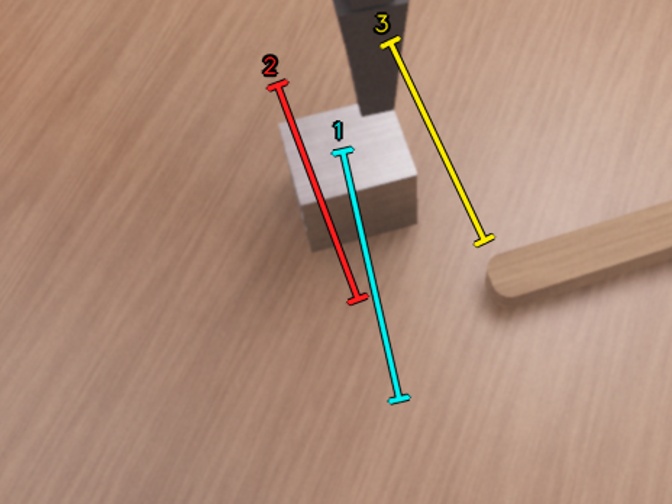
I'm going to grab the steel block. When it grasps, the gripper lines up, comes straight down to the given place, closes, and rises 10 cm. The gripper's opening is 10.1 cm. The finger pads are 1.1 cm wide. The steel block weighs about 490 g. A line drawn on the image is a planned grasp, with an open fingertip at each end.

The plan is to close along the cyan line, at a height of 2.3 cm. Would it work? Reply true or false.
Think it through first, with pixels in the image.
Open fingertips: [342, 151] and [399, 399]
Way in: a finger hits the steel block at [325, 131].
Answer: false
